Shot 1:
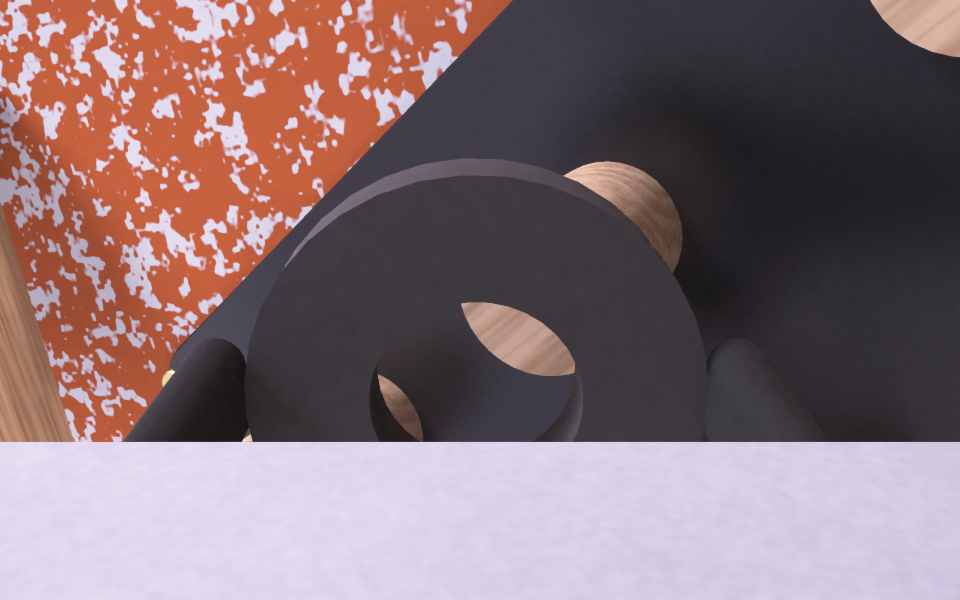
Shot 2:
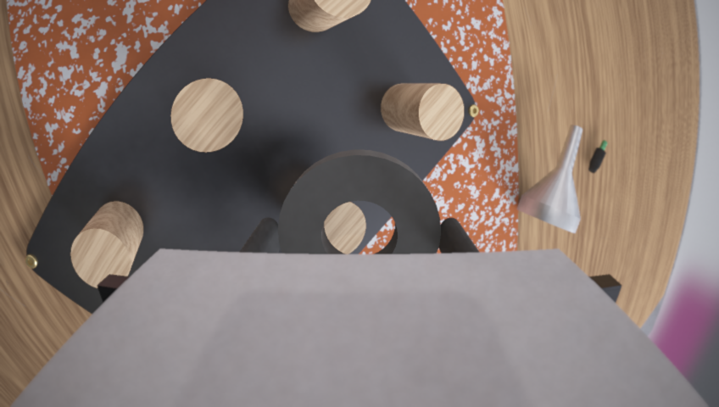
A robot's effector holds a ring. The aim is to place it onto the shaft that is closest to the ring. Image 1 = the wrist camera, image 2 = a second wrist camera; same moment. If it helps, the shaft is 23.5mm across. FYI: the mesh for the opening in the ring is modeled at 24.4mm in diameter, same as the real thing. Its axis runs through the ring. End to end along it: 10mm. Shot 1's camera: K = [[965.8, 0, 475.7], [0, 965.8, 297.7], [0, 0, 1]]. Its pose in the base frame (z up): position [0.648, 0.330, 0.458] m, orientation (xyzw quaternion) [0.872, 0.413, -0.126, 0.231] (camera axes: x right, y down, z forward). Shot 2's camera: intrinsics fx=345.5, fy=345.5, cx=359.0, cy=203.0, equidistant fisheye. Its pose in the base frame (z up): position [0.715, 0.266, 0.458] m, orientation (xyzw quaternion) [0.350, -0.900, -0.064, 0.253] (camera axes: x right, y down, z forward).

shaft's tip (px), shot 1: [538, 292]
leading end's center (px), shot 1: [476, 369]
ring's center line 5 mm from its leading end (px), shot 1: [476, 386]
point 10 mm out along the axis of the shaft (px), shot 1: [509, 316]
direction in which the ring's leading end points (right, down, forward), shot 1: [0.00, -0.32, 0.95]
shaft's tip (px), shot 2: [337, 230]
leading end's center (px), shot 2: [359, 225]
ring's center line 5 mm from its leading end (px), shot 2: [359, 231]
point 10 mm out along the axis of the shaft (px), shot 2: [347, 240]
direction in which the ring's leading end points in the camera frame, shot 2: [0.00, -0.32, 0.95]
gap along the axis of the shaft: 12.9 mm
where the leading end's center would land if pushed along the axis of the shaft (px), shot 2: [345, 213]
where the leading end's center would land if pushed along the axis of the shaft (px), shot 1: [515, 334]

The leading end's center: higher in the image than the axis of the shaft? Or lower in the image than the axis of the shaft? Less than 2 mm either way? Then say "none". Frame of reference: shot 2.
higher

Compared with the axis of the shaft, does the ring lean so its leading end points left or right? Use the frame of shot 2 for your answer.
right

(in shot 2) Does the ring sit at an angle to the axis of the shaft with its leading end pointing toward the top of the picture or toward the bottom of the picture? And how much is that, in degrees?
0°

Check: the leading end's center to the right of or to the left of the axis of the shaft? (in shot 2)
right

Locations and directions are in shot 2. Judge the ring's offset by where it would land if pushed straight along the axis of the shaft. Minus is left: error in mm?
3.2 mm

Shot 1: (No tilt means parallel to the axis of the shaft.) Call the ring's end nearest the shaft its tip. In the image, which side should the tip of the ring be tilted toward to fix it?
Right

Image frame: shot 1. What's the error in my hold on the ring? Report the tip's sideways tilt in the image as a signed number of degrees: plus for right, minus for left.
-24°

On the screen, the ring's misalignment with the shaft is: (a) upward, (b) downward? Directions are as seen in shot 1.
(b) downward

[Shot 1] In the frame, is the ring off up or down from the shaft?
down
